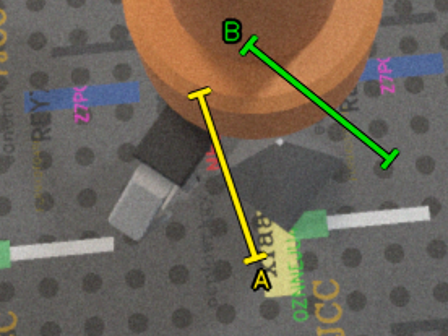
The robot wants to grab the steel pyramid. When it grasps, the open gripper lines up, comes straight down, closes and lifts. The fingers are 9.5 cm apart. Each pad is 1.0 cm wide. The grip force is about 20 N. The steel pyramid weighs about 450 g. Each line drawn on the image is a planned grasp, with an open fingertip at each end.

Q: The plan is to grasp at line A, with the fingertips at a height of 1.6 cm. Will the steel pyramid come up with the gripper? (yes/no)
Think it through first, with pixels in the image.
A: Open fingertips: [199, 93] and [255, 258]
Way in: clear.
The fingers overlap it by 0.5 cm from their tips.
They meet a corner or a slope.
That's too steep for friction to hold.
Answer: no
